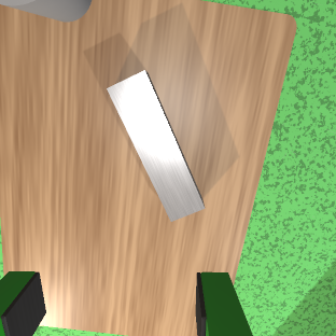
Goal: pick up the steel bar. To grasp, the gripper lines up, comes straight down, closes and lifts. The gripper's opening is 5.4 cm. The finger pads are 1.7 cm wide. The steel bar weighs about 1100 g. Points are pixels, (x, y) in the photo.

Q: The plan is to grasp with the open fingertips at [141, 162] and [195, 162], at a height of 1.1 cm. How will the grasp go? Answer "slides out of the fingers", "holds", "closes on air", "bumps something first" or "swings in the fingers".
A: swings in the fingers
